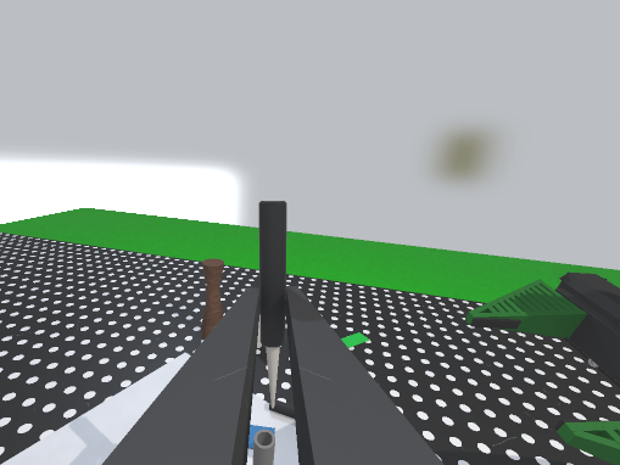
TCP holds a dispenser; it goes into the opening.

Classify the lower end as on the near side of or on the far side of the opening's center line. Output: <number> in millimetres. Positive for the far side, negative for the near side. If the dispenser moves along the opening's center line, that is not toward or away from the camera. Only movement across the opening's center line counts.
+11.8
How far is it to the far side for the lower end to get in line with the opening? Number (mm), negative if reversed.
-11.8
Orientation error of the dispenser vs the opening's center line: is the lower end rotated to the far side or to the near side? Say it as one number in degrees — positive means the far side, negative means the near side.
-5.8
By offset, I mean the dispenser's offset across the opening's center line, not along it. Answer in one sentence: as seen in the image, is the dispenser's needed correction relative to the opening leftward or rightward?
Its needed correction is leftward.
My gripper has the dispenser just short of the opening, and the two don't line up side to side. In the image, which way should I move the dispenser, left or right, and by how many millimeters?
Left, 3.3 mm
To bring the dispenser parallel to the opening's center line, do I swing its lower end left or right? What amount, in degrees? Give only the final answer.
Left, 3.8°
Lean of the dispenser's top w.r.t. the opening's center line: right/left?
Left
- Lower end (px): (272, 407)
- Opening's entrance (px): (264, 438)
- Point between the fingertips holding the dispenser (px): (272, 297)
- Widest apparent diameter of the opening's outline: 15 px
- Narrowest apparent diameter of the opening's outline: 14 px
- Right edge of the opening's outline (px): (272, 439)
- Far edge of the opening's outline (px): (265, 431)
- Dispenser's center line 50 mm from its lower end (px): (272, 330)
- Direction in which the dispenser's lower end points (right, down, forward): [0.00, 0.98, 0.22]
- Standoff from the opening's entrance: 11.6 mm
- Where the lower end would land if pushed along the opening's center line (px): (271, 421)
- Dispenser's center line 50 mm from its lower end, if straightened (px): (278, 335)
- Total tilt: 6.9°
